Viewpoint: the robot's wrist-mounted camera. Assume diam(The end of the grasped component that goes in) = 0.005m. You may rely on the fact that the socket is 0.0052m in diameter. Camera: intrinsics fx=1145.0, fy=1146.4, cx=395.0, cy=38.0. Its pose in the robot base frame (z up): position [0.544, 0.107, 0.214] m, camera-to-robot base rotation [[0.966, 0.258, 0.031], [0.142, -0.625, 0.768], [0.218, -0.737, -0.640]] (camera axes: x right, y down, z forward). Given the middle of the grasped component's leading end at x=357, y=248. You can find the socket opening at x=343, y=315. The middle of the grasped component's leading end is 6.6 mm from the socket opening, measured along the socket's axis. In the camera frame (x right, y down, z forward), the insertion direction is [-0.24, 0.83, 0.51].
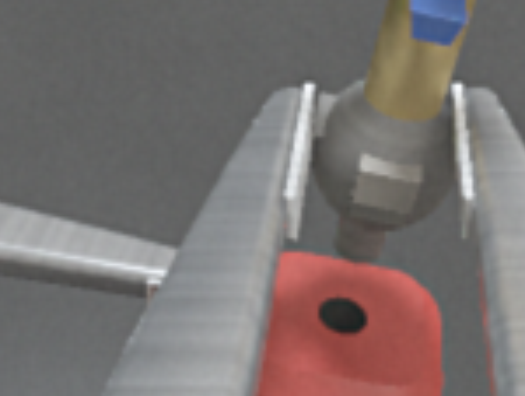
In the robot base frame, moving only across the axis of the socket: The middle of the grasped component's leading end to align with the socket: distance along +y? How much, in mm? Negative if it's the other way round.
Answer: -3

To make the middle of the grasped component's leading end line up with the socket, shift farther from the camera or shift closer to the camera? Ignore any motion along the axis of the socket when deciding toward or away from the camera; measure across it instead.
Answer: Closer

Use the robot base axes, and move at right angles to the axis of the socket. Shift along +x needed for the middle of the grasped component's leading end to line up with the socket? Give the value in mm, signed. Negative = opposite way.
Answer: 0

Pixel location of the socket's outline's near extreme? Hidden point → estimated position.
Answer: x=337, y=333

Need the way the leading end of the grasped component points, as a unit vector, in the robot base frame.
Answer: [0.00, -0.16, -0.99]

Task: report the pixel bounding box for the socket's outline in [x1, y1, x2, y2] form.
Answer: [318, 297, 367, 334]

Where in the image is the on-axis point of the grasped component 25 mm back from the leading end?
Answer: x=418, y=44

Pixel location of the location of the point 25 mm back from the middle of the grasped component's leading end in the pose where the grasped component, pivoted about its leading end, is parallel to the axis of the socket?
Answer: x=418, y=44

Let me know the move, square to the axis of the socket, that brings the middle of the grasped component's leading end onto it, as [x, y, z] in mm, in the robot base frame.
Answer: [0.4, -2.8, 0.5]

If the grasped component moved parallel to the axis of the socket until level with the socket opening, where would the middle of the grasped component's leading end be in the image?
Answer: x=343, y=295

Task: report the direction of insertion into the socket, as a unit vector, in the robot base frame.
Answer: [0.00, -0.16, -0.99]

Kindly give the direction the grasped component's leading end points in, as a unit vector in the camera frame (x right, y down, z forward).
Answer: [-0.24, 0.83, 0.51]
